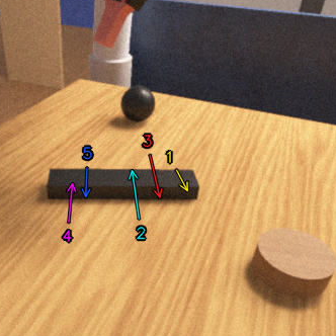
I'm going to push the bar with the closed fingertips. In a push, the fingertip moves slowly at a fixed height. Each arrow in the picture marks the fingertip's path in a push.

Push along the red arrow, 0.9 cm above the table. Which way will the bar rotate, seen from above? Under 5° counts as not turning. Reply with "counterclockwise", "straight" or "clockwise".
clockwise
